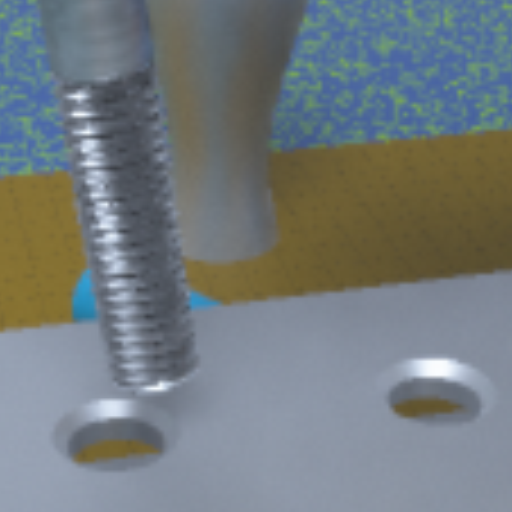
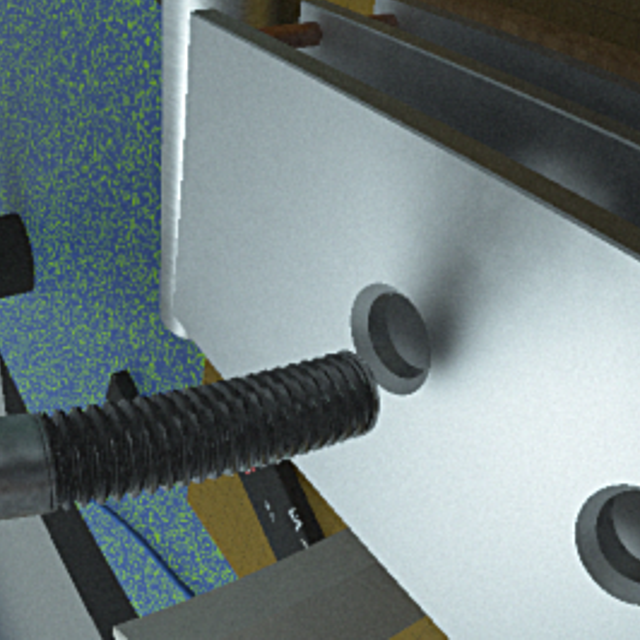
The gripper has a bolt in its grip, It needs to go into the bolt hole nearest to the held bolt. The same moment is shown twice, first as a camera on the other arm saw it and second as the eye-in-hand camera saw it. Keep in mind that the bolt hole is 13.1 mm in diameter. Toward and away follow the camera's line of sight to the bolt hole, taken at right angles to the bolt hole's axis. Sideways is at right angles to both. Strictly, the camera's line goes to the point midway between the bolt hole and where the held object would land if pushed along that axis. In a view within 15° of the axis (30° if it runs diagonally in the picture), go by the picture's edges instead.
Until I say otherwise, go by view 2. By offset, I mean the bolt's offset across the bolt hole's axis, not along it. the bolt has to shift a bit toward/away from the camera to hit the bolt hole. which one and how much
away, 2.2 mm

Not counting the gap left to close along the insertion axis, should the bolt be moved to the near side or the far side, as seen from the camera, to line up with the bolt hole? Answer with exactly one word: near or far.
far

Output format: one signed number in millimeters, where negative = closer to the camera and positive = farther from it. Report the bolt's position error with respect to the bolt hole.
-2.2

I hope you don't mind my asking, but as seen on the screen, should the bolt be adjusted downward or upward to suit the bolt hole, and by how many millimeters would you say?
Upward, 4.8 mm

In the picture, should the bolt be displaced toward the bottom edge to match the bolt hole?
No

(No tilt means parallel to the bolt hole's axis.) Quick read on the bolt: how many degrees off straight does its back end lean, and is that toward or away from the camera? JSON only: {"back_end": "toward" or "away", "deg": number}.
{"back_end": "away", "deg": 2}

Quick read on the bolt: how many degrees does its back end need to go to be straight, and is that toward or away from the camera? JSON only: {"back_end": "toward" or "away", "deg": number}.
{"back_end": "toward", "deg": 2}

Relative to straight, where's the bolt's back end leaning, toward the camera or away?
It's leaning away from the camera.

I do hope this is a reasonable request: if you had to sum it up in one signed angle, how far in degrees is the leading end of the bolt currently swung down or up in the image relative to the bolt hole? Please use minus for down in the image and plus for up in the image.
-6°

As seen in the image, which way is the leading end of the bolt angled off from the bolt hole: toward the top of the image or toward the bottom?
bottom
